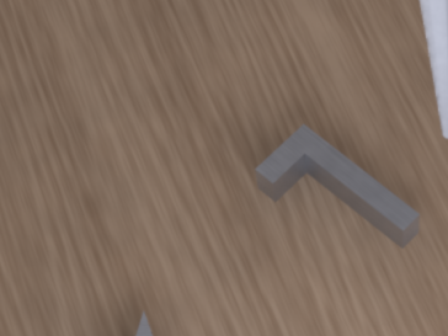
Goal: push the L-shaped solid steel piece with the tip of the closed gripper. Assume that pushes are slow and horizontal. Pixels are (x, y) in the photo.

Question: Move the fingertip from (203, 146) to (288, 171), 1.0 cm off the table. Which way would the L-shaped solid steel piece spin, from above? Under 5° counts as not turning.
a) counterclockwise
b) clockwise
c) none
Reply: c
